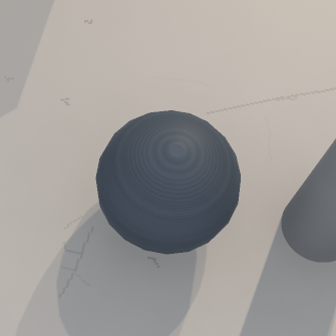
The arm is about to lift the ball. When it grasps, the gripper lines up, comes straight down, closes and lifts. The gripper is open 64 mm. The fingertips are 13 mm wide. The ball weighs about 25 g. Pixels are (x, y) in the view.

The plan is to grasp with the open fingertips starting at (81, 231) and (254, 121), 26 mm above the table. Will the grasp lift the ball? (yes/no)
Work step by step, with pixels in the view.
Way in: clear.
The fingers overlap it by 17 mm from their tips.
Width at the pads: 41 mm
Once gripped, the pads press on it about 10° from head-on.
Weight: about 25 g
Center of mass: (167, 182), 0 mm horizontally from the middle of where it's gripped
The pads can hold that.
Answer: yes
